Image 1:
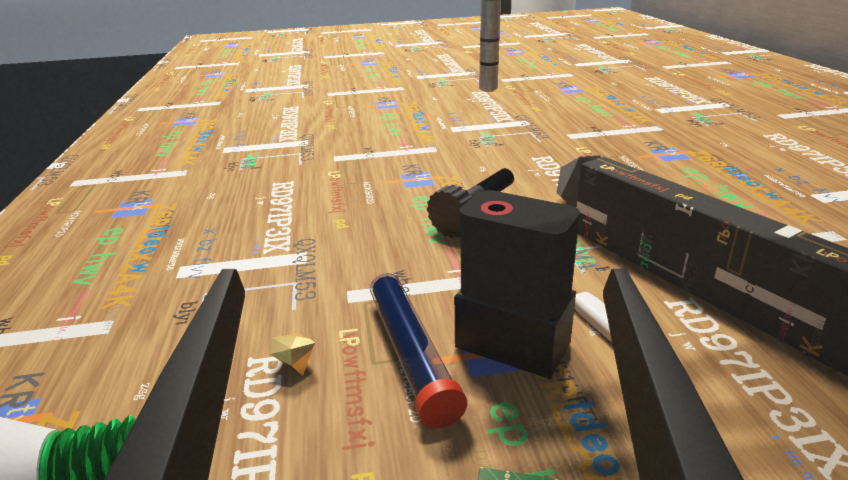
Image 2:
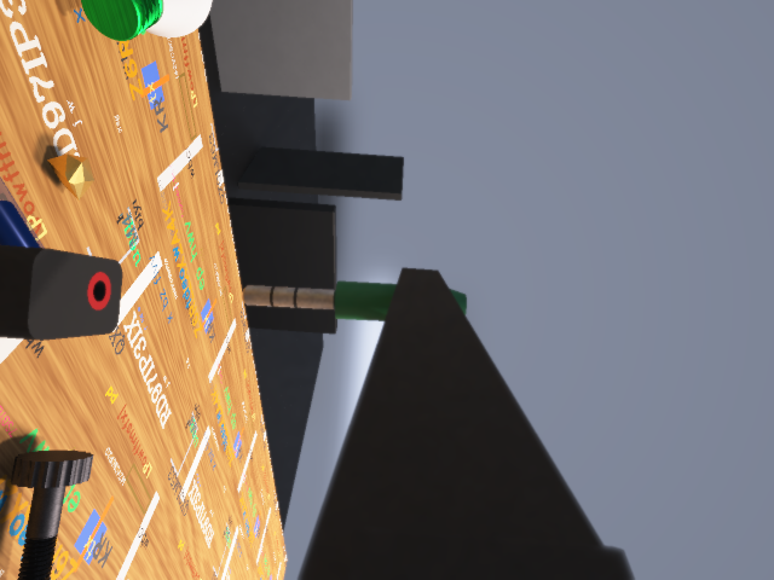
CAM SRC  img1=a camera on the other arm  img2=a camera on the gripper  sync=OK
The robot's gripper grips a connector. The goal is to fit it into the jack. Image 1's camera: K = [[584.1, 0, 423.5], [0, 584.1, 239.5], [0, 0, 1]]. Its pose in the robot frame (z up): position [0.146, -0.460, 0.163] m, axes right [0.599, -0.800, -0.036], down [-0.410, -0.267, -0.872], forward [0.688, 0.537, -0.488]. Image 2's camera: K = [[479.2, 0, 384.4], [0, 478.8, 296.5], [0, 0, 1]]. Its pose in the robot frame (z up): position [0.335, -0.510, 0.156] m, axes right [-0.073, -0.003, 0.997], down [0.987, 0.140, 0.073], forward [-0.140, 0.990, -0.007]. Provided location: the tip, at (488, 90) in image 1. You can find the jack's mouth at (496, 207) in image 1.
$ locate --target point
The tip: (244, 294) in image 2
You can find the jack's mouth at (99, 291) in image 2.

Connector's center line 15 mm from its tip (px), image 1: (489, 44)
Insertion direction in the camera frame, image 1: [0.04, 0.87, 0.49]
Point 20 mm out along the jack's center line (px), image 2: (162, 295)
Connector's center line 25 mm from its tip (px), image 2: (321, 299)
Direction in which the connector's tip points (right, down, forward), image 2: [-1.00, -0.05, 0.03]
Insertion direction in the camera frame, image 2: [-1.00, -0.07, 0.01]
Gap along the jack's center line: 44.7 mm
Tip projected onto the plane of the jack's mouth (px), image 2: (106, 284)
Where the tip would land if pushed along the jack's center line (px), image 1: (486, 208)
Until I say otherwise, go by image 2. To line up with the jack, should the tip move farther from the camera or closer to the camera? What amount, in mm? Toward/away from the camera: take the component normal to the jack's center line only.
3.4 mm closer
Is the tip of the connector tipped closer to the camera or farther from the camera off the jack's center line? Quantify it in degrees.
1.3° farther
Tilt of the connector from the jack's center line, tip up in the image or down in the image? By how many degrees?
1.1° down
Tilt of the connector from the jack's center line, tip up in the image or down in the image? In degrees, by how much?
1.1° down
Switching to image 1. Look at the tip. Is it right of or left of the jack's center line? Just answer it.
Left
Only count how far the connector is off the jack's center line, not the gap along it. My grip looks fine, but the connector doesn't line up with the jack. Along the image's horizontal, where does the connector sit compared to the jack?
To the left of it.
